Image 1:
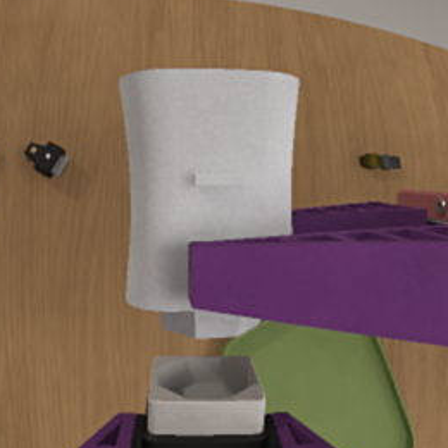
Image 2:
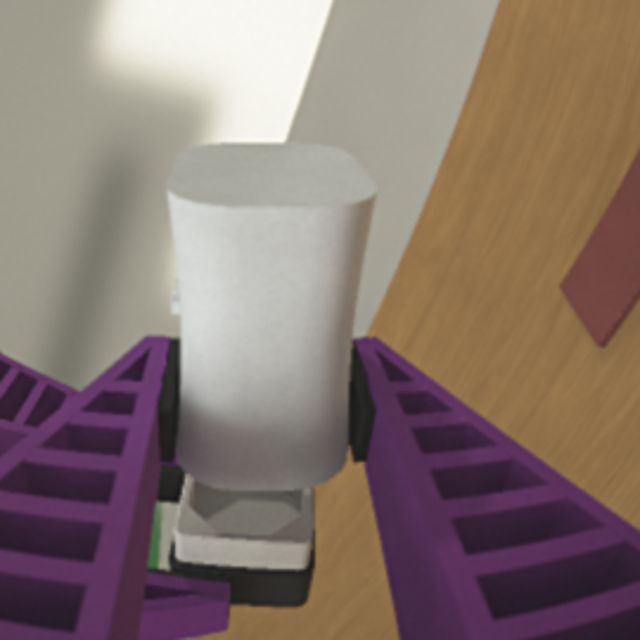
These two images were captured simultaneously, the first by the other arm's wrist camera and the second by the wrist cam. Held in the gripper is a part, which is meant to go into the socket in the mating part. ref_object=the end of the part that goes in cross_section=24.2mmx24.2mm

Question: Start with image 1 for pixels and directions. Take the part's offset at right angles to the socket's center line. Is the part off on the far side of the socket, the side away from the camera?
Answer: Yes
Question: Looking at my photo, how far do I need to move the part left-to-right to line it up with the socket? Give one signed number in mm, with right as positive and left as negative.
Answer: -1 mm
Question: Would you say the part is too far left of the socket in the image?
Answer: No
